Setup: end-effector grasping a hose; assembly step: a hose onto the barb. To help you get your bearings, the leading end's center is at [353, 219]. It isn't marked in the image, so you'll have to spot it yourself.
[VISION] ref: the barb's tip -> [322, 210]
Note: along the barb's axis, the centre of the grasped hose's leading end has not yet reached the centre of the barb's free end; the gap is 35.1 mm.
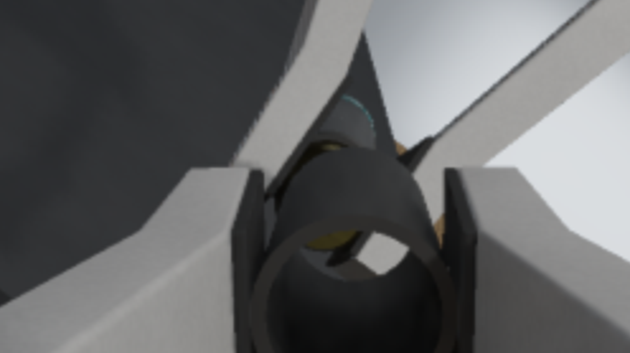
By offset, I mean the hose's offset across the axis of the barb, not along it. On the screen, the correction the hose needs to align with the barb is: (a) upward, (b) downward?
(b) downward
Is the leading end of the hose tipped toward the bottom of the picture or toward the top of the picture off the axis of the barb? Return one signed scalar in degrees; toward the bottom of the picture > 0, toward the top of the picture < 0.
0.0
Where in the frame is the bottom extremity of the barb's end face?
[322, 249]
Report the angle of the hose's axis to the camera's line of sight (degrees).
10.2°
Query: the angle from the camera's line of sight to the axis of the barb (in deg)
9.9°
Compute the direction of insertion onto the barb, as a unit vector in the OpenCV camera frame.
[0.01, -0.23, 0.97]
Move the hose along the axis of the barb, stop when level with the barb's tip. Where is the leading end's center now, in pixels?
[353, 182]
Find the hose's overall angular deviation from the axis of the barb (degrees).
0.0°
